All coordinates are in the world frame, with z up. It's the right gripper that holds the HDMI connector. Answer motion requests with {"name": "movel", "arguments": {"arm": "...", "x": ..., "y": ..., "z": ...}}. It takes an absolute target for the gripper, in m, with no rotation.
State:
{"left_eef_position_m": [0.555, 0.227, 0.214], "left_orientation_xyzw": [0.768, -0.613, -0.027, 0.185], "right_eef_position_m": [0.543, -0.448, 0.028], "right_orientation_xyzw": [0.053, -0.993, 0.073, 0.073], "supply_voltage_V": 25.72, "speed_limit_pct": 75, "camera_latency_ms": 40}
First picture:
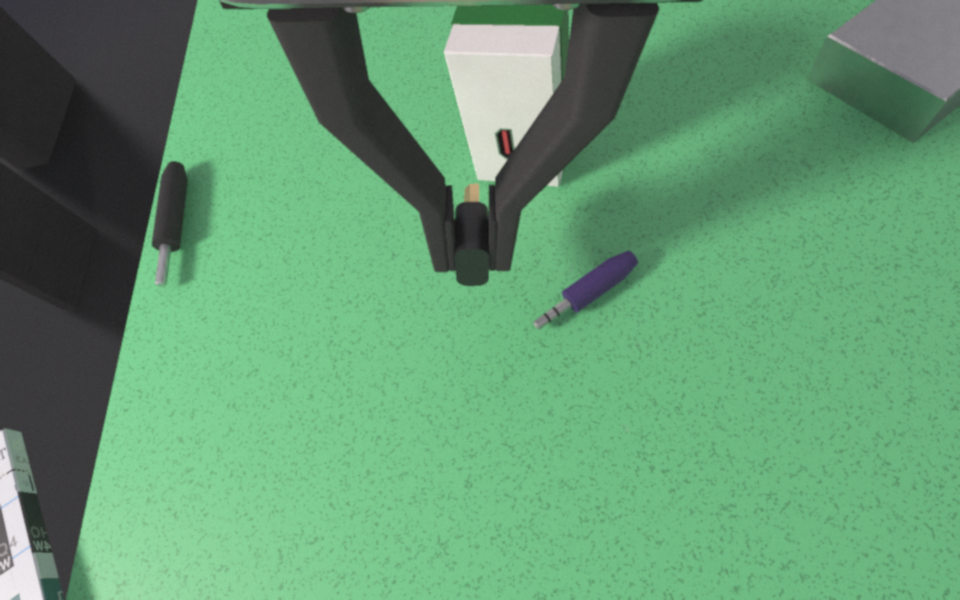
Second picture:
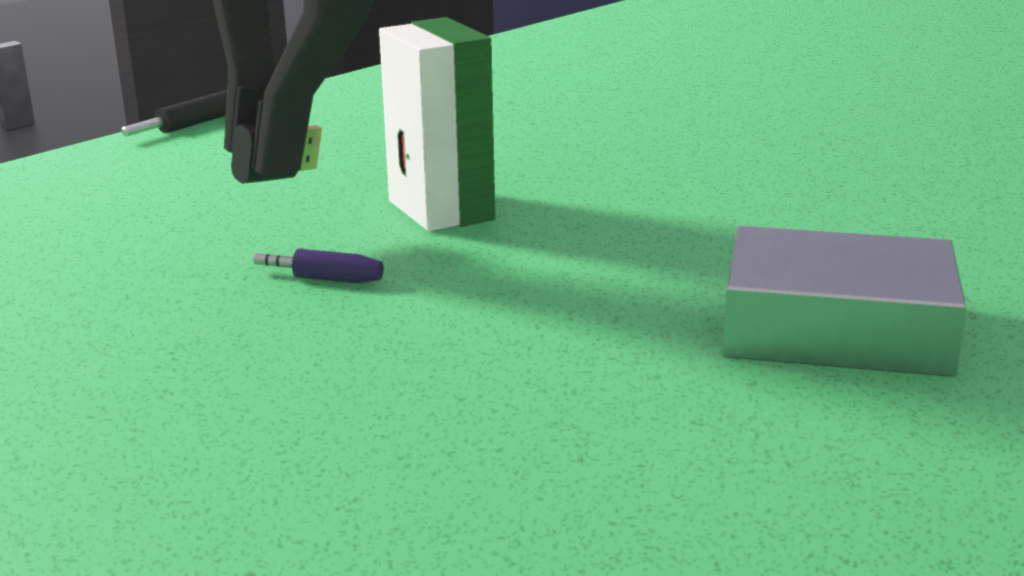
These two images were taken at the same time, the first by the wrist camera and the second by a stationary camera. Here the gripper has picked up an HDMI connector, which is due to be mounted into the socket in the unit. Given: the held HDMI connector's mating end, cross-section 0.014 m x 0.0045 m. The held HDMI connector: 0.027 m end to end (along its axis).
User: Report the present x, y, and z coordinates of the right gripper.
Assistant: [0.543, -0.448, 0.028]
